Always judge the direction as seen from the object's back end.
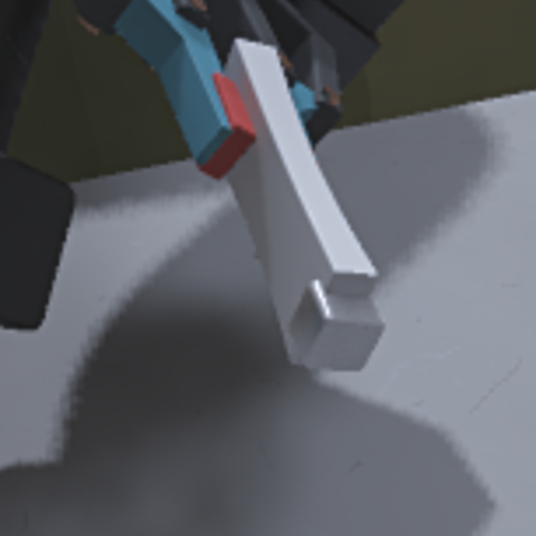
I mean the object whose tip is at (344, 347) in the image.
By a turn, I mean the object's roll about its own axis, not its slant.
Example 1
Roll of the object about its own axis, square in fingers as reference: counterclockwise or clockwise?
Clockwise

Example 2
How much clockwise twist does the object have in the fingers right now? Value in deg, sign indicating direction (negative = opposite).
20
